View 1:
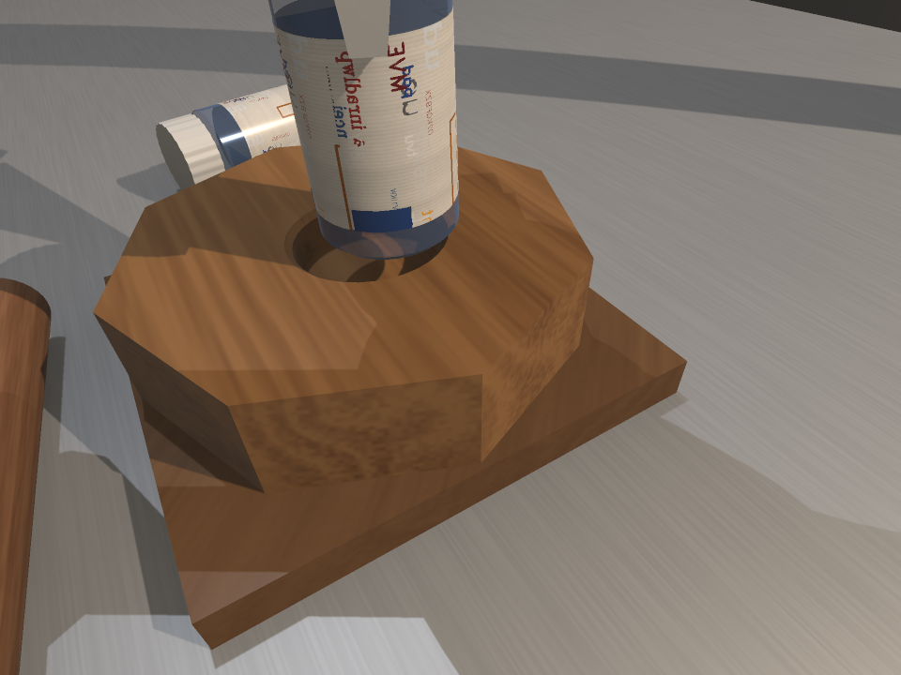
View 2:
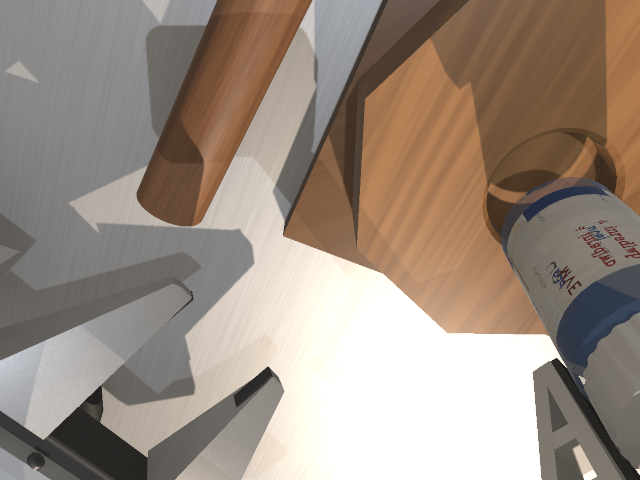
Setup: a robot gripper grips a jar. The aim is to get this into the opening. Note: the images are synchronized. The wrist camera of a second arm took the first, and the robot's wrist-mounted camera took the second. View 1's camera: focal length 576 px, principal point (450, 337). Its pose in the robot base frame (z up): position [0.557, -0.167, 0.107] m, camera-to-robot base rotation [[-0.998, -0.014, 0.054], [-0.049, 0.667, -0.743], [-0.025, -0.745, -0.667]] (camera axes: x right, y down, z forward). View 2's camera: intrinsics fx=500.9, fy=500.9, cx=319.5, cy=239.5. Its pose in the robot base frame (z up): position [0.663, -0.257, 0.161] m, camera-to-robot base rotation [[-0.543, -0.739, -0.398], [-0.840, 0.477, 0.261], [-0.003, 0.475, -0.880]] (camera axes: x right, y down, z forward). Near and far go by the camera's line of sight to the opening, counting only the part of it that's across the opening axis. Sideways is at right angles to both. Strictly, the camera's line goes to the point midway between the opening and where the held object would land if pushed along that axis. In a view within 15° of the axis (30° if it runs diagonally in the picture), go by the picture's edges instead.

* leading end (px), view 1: (390, 224)
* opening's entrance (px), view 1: (367, 233)
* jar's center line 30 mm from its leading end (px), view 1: (372, 85)
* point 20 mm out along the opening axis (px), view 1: (355, 150)
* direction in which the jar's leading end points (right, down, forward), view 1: [0.04, 0.72, 0.70]
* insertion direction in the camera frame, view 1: [0.03, 0.74, 0.67]
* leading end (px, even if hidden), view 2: (556, 226)
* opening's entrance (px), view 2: (552, 196)
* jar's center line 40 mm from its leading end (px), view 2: (631, 320)
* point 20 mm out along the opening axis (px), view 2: (587, 230)
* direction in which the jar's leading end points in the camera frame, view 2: [0.04, -0.49, 0.87]
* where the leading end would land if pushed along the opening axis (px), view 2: (550, 219)
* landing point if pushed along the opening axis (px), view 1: (392, 241)
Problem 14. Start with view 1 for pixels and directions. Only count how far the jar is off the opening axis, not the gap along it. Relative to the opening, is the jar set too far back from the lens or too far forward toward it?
Too far forward toward the lens, 4.3 mm.
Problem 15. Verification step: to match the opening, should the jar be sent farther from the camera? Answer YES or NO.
YES
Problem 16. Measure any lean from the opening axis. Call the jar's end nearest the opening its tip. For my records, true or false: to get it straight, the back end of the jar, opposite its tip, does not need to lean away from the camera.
False
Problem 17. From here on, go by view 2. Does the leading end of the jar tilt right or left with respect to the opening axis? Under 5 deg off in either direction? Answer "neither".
neither
